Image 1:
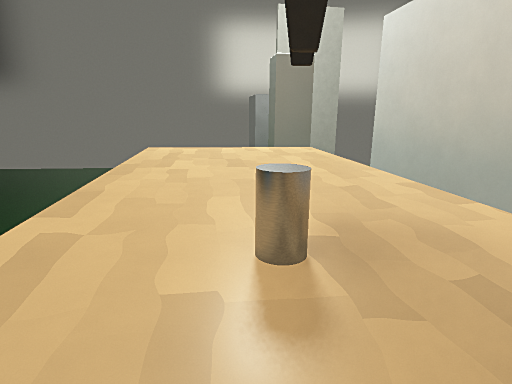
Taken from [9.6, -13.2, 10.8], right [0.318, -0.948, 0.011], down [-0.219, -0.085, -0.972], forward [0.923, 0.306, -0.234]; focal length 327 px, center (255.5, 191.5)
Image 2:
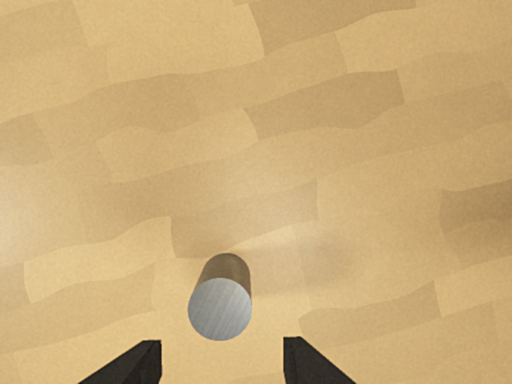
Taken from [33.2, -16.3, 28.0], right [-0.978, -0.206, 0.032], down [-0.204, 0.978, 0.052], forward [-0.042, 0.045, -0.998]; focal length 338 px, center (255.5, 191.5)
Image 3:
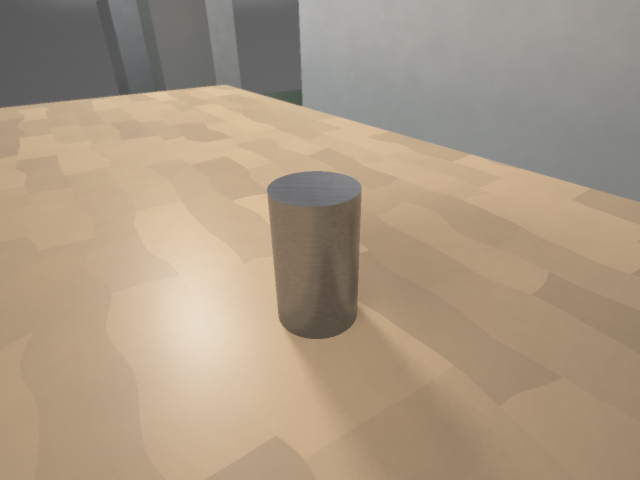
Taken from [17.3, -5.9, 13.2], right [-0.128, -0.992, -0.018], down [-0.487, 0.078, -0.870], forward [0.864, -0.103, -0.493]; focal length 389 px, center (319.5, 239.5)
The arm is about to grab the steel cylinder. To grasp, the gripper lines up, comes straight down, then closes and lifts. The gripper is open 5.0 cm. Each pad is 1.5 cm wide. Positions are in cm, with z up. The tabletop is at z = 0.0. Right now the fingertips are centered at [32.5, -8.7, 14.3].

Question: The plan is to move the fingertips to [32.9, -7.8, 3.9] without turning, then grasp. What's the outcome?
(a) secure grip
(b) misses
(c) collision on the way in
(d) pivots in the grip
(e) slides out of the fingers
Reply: a

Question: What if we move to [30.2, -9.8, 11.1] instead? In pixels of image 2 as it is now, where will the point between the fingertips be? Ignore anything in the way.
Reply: [276, 309]

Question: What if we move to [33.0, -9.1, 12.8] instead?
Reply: [218, 327]
